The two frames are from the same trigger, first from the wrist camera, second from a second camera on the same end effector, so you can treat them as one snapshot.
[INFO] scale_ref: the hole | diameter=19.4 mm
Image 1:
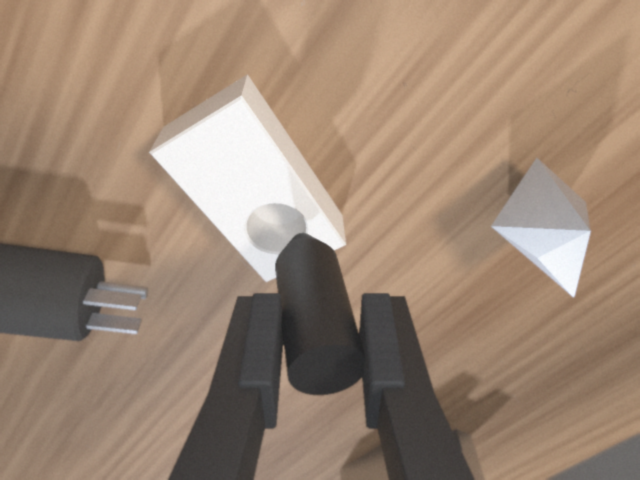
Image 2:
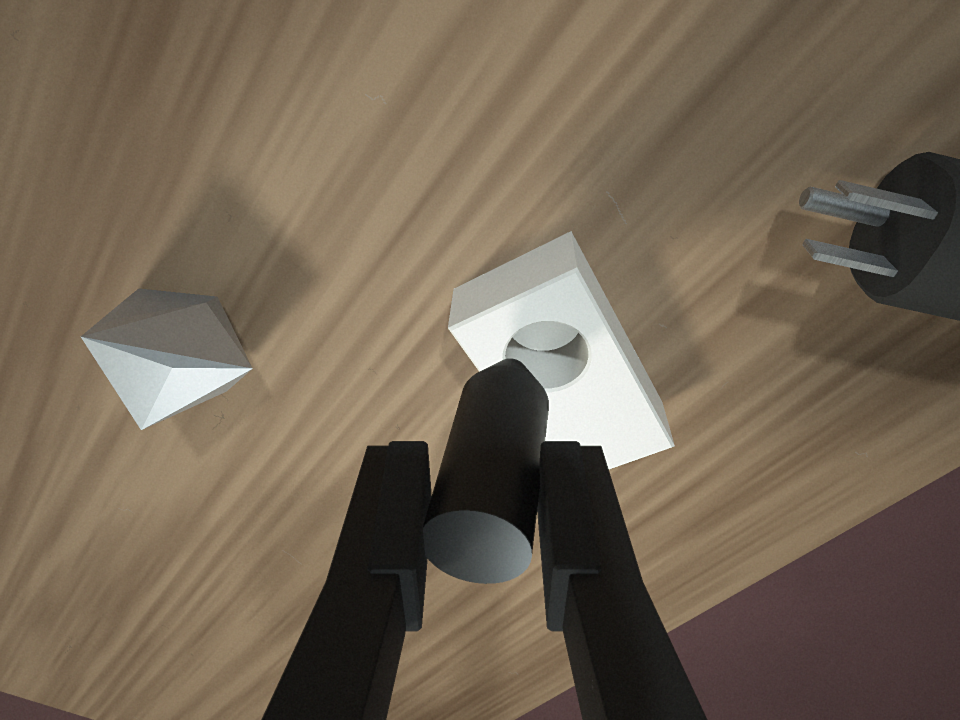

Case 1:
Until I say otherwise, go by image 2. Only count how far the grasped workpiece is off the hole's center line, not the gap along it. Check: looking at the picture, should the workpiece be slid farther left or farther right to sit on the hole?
Farther right

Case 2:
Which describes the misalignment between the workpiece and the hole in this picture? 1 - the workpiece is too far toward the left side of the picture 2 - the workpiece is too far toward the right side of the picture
1

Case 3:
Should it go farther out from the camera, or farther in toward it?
Farther out from the camera, 1.1 mm.

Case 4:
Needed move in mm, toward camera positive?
-1.1 mm

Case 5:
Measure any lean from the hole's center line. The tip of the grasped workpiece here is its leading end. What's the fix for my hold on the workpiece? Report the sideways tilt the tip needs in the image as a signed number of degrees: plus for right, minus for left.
-6.7°
